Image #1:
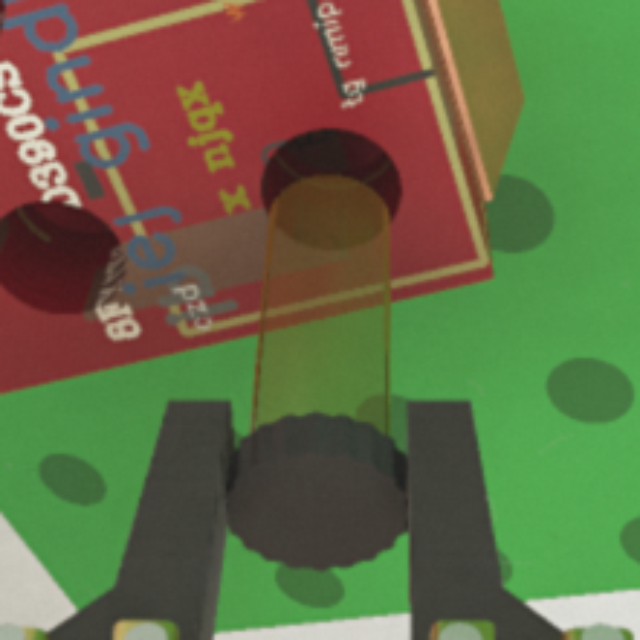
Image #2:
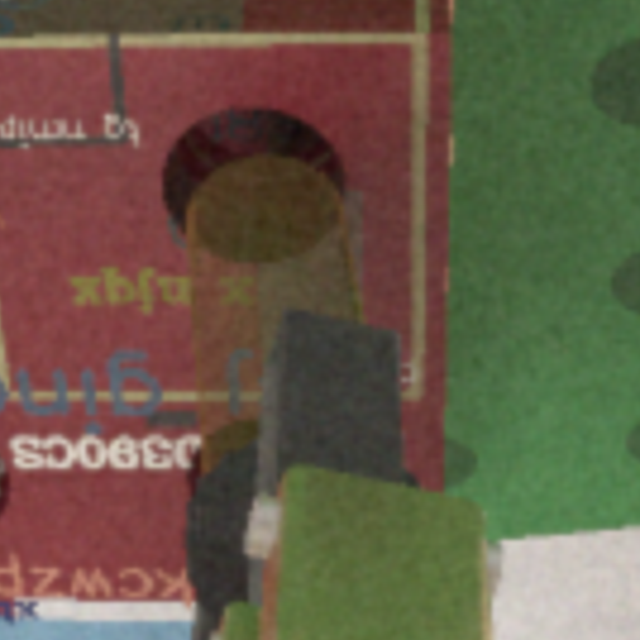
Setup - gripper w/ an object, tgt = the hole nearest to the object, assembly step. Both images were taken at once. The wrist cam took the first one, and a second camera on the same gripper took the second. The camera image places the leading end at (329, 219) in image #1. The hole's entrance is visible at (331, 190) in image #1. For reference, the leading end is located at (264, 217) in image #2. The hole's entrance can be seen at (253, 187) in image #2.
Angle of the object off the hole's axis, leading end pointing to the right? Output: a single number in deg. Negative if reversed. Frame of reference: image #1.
-1
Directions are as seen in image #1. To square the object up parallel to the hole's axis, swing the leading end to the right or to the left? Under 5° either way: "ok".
ok
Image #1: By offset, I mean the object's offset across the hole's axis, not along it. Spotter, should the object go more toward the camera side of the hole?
Yes
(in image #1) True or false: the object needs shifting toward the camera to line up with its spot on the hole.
True
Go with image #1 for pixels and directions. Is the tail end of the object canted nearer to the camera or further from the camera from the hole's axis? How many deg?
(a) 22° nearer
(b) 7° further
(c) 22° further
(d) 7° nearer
b
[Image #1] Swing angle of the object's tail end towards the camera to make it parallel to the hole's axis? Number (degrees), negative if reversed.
7
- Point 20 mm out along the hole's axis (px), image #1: (327, 259)
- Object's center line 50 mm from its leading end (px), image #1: (319, 459)
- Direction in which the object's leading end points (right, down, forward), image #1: [0.00, -0.67, 0.74]
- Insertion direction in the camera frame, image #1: [0.00, -0.57, 0.82]
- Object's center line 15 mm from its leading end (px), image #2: (274, 291)
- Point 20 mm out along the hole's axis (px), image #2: (244, 279)
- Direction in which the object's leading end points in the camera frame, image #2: [-0.12, -0.59, 0.80]
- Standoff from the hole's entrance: 6 mm
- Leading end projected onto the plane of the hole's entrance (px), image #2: (266, 191)
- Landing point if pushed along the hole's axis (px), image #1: (330, 199)
